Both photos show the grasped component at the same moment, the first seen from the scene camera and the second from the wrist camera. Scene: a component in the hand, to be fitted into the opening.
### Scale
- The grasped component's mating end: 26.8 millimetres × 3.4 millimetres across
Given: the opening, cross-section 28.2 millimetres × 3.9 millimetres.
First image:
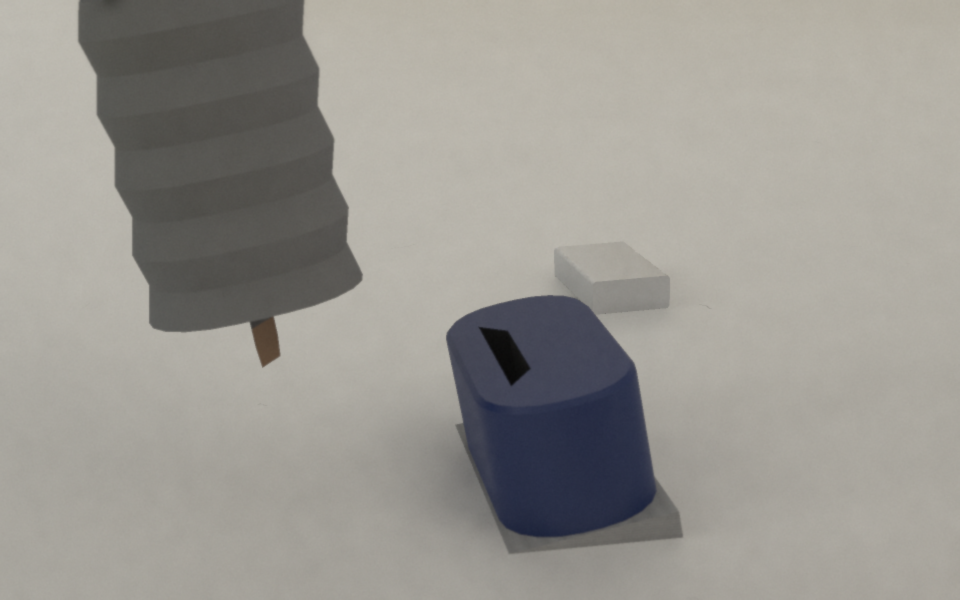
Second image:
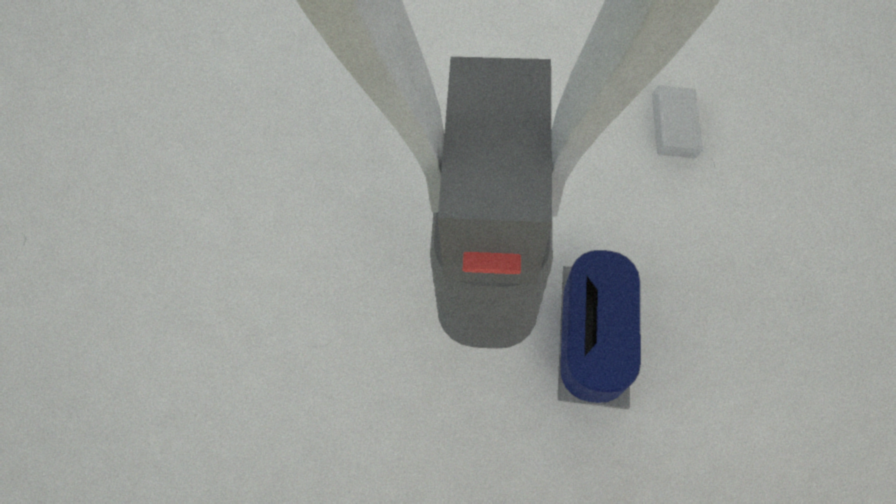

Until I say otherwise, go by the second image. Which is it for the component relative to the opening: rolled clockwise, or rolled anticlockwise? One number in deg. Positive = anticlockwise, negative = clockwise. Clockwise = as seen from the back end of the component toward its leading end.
+3

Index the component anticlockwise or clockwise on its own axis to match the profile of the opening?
Clockwise

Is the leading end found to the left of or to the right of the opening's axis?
Left

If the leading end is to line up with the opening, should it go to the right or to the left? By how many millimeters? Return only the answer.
Right, 33.9 mm

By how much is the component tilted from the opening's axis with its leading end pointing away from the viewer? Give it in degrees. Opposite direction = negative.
-2

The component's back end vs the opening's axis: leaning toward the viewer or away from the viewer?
Away

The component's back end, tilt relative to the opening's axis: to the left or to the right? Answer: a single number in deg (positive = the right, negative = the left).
0

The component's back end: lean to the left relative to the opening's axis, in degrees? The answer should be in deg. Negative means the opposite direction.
0
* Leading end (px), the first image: (266, 344)
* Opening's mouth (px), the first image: (506, 351)
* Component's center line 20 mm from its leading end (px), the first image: (236, 212)
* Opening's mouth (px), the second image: (591, 315)
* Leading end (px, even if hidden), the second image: (487, 289)
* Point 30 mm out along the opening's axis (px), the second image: (608, 283)
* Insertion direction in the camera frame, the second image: [0.05, 0.39, 0.92]
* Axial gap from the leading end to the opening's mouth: 8.6 mm
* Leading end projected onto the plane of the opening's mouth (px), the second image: (487, 298)
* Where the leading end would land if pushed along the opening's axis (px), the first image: (280, 398)
